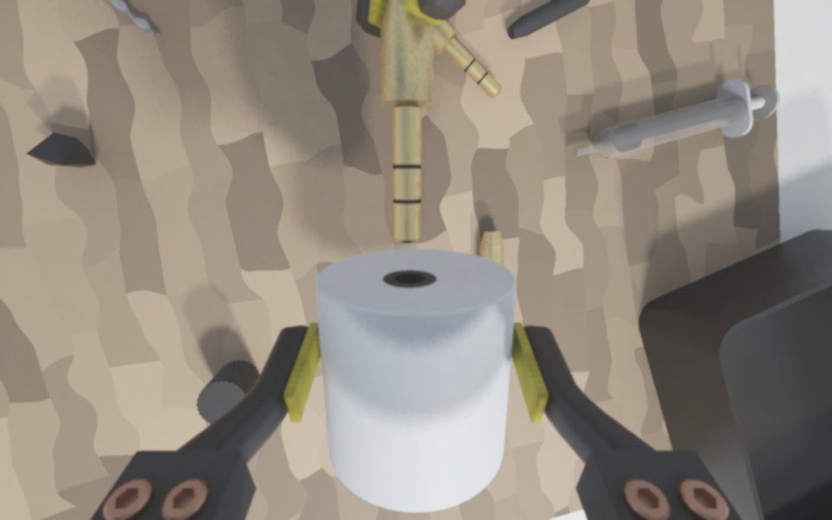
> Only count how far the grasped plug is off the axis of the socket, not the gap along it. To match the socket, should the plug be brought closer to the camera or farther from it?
Closer
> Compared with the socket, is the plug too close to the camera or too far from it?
Too far
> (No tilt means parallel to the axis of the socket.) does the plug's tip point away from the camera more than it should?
no
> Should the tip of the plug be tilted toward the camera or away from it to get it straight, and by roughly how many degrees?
Away from the camera, 2°
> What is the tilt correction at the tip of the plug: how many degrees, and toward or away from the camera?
2° away from the camera
